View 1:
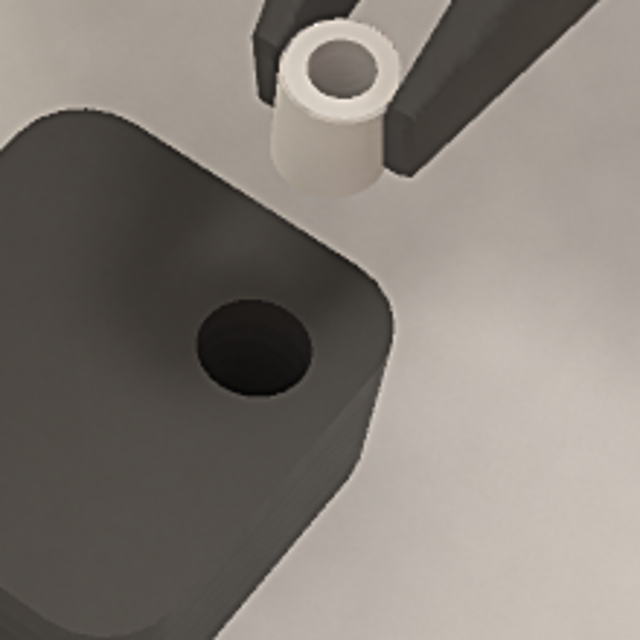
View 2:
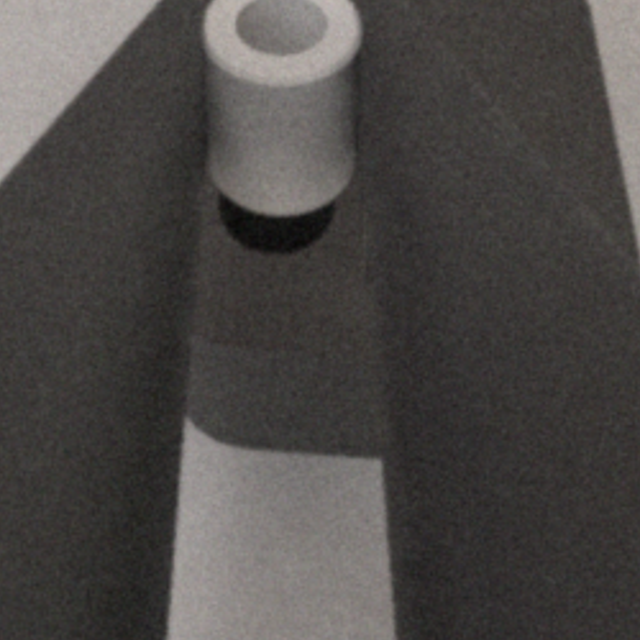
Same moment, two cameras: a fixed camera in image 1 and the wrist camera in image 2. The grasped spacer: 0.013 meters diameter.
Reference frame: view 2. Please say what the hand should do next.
Swing the grasped spacer's upper end 6 deg nearer to the camera, pivoting on its lower end. Move the grasped spacer 1 mm to the left and 11 mm further from the camera. Then guide it straight in.
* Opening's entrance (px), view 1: [254, 347]
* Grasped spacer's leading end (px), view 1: [329, 147]
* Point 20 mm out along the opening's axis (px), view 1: [274, 249]
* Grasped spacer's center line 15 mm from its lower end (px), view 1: [341, 72]
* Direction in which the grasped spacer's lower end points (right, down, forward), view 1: [0.03, 0.46, 0.89]
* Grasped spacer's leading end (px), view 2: [281, 154]
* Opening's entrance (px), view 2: [276, 201]
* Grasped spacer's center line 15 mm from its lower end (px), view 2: [281, 29]
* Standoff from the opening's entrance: 26 mm
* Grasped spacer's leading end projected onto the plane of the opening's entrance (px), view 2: [282, 297]
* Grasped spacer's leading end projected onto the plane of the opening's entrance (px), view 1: [300, 277]
